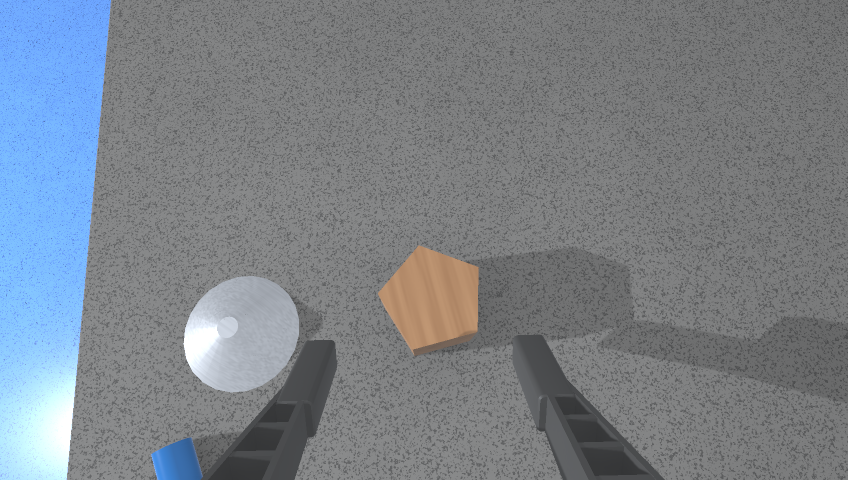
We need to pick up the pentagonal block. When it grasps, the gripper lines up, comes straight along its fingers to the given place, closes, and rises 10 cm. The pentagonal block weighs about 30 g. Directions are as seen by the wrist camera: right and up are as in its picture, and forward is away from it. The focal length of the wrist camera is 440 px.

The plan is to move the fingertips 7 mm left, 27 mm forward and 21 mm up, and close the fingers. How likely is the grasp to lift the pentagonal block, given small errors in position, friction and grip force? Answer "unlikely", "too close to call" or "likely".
unlikely
